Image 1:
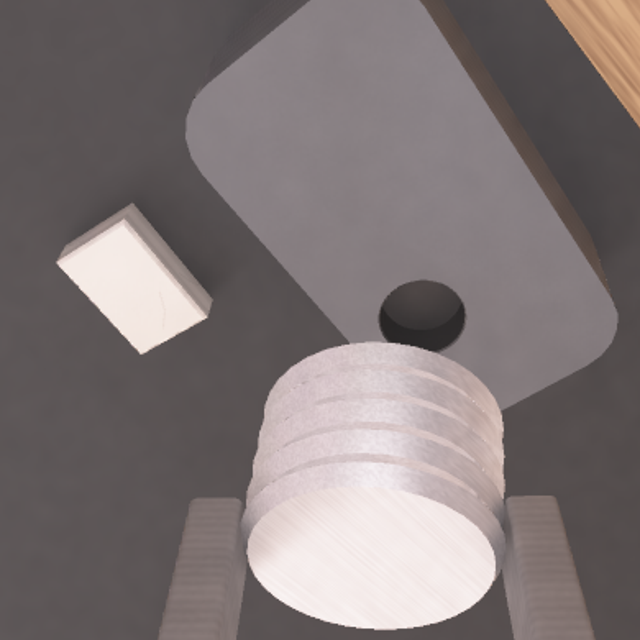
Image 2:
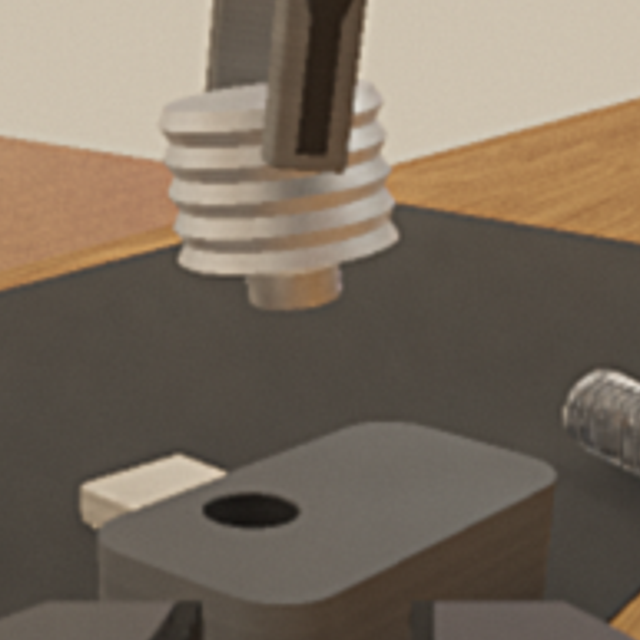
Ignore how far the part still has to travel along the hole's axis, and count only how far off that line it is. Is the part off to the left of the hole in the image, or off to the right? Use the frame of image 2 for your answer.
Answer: It's off to the right.

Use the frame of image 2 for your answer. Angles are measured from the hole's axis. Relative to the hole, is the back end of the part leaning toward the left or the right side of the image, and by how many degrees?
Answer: Toward the left side, 9 degrees

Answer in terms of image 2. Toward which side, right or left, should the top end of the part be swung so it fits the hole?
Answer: right

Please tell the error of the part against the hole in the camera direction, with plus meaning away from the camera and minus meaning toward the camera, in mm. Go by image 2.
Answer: +7.1 mm
